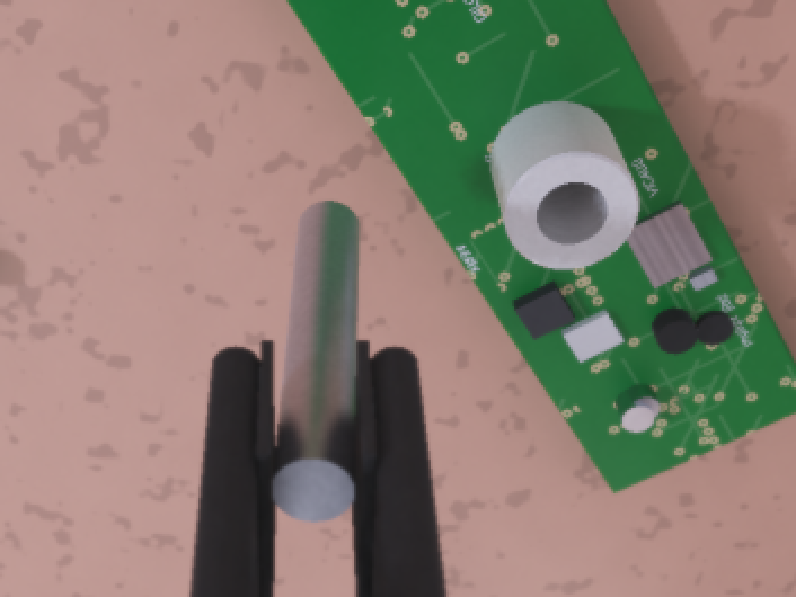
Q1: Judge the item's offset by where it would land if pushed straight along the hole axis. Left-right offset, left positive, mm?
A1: 29.3 mm
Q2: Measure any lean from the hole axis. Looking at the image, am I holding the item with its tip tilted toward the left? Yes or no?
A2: No
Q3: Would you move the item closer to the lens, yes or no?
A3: No
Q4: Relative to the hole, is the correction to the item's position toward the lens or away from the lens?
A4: Away from the lens
